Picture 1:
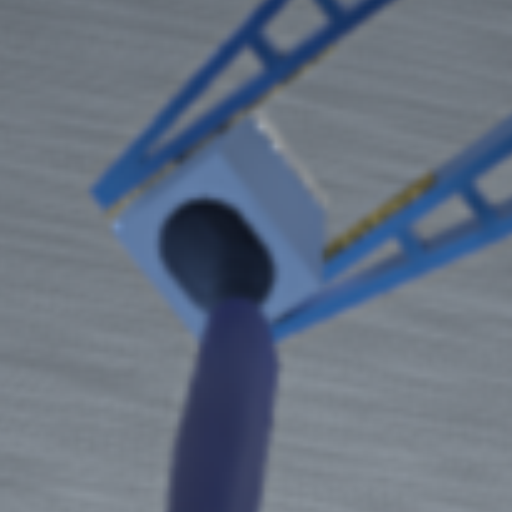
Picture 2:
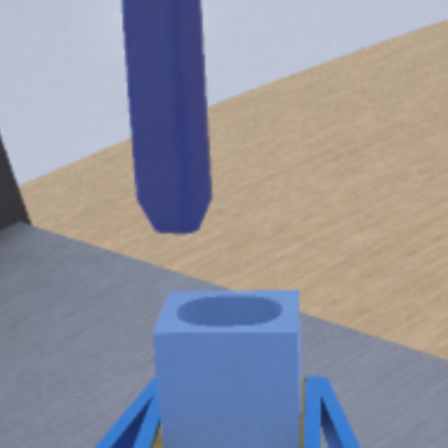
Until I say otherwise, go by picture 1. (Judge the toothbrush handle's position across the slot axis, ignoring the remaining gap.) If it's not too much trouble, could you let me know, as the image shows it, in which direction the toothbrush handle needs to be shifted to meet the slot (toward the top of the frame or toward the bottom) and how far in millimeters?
Toward the top of the frame, 5 mm
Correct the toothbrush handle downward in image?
No
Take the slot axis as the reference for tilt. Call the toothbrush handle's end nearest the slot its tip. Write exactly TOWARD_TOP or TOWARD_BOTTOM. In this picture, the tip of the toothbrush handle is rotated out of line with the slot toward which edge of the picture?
TOWARD_TOP
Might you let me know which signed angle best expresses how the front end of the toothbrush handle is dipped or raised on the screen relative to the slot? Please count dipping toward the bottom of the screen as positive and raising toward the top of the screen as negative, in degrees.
-2°
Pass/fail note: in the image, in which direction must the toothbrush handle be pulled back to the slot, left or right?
Left
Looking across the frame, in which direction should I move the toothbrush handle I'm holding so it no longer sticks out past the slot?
To the left.
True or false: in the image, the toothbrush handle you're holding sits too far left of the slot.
False
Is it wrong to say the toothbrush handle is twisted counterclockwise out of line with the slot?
Yes
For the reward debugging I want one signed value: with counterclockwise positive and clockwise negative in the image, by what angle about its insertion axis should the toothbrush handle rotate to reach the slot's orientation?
22°
